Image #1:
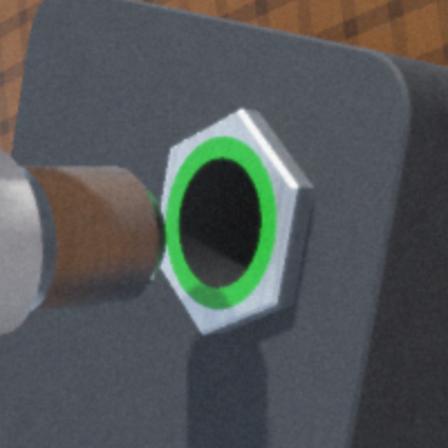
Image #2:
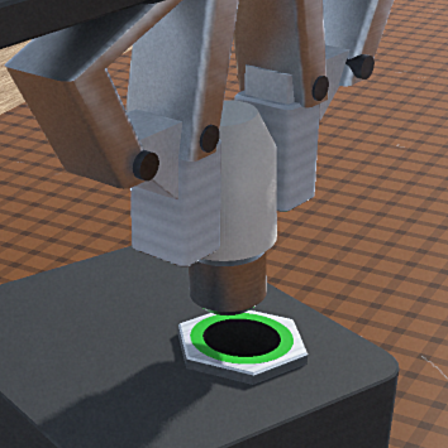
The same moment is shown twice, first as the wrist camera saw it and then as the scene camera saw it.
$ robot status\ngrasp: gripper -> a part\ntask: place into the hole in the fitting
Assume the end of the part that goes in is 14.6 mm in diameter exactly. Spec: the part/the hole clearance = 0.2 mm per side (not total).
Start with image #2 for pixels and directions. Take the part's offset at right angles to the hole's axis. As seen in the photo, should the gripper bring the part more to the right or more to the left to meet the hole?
It should bring it more to the right.
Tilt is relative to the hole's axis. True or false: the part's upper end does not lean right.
true
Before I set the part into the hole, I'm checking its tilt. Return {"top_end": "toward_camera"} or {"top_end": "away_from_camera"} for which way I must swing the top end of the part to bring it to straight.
{"top_end": "away_from_camera"}
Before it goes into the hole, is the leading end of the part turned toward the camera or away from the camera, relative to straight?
away
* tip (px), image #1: [139, 234]
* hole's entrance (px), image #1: [219, 222]
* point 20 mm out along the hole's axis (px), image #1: [26, 213]
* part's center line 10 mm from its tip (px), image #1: [37, 238]
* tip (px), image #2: [228, 301]
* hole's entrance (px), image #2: [241, 337]
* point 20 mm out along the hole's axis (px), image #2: [247, 244]
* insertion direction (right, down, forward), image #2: [0.01, 0.87, 0.49]
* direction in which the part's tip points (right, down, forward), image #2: [0.09, 0.85, 0.52]
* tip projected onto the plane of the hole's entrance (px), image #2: [226, 336]
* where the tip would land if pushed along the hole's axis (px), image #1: [204, 236]
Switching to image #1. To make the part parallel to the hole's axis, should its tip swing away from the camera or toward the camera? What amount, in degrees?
1.4° away
